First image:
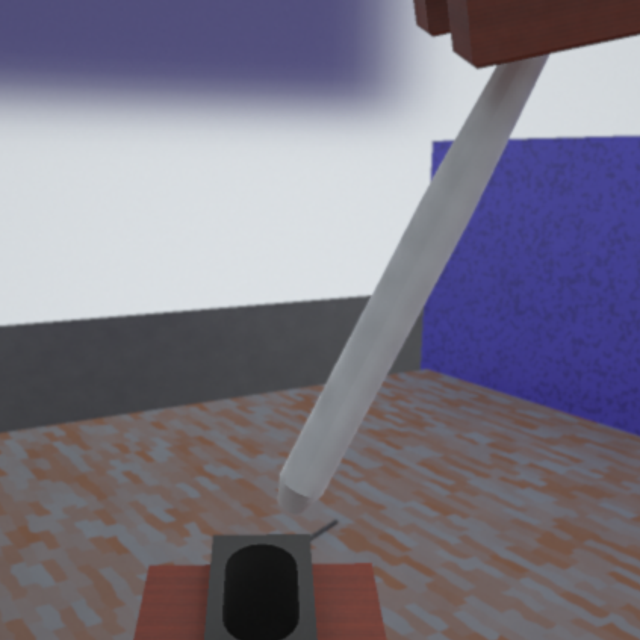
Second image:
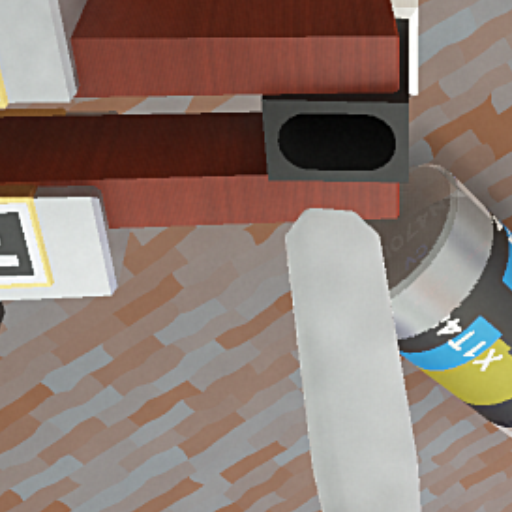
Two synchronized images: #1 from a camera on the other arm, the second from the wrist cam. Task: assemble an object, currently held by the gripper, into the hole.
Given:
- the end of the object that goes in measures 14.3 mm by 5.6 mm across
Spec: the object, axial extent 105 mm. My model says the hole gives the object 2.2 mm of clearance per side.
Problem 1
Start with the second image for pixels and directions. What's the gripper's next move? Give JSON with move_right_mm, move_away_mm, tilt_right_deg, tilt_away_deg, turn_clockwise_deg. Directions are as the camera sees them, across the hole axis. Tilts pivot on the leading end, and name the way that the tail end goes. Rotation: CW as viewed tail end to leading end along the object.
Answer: {"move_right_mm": -0.3, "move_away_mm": -4.1, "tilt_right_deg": -13, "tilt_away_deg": -23, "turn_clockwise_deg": -18}
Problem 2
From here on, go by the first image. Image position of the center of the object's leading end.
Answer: [294, 498]
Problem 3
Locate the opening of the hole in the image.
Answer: [261, 590]
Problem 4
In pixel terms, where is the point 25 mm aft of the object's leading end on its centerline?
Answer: [386, 323]
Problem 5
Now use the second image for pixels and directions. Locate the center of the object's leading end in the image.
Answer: [329, 216]
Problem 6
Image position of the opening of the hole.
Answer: [337, 142]
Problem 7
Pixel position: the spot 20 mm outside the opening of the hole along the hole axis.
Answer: [329, 207]
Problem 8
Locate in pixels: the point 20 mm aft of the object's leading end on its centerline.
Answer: [346, 333]
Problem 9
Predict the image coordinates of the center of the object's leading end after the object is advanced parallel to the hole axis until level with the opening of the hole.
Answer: [336, 165]
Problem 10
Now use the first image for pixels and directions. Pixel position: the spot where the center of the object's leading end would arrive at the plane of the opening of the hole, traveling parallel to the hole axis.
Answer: [291, 592]
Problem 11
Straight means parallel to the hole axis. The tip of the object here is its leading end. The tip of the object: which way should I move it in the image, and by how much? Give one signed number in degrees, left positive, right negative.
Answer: -24°
